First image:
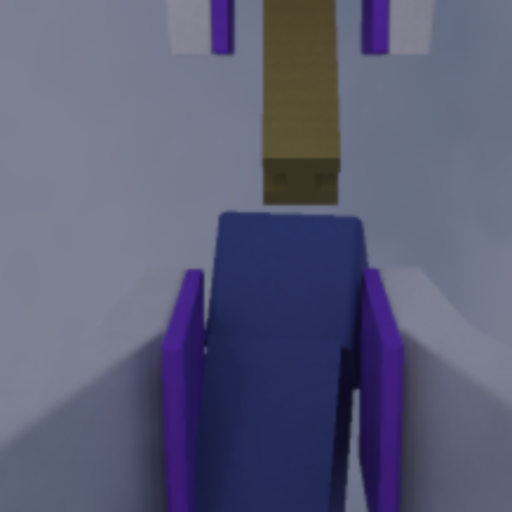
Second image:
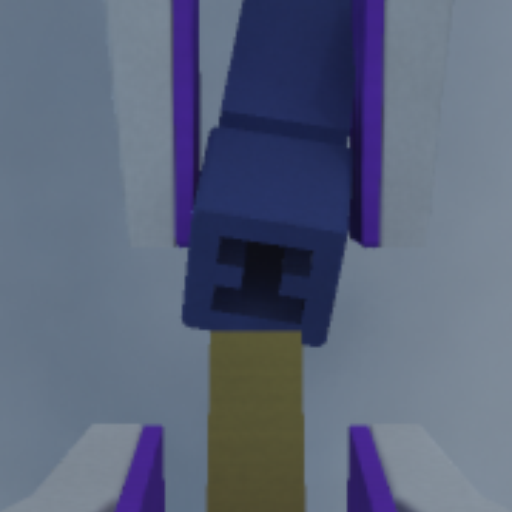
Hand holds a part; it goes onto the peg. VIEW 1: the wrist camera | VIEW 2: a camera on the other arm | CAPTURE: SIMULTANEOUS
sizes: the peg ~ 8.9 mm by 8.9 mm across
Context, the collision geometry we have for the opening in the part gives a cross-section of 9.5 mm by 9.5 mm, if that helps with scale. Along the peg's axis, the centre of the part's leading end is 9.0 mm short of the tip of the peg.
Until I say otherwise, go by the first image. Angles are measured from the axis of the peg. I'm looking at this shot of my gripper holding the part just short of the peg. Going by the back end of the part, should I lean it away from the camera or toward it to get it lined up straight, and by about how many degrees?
Toward the camera, 12°
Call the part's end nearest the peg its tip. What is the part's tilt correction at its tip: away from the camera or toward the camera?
The tip needs 12° away from the camera.
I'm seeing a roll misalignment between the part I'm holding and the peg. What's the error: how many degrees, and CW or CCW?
6° CCW
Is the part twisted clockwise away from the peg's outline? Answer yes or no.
No
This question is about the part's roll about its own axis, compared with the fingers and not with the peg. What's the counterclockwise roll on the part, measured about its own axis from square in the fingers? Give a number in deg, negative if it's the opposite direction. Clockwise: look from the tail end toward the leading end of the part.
7
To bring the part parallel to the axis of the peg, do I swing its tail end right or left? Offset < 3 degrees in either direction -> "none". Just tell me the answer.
right
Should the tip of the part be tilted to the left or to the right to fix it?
The tip should be tilted to the left.
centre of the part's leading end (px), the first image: (297, 241)
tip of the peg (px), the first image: (301, 182)
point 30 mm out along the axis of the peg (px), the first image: (304, 415)
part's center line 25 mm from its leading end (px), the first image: (276, 460)
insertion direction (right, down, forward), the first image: [-0.01, -0.88, 0.48]
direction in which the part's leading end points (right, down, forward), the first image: [0.09, -0.95, 0.29]
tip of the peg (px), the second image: (256, 359)
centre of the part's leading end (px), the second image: (261, 281)
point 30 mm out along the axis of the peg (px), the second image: (256, 141)
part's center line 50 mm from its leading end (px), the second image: (298, 32)
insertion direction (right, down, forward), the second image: [0.00, 0.86, -0.51]
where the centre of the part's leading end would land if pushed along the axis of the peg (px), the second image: (261, 352)
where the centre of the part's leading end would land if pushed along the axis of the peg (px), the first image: (296, 176)
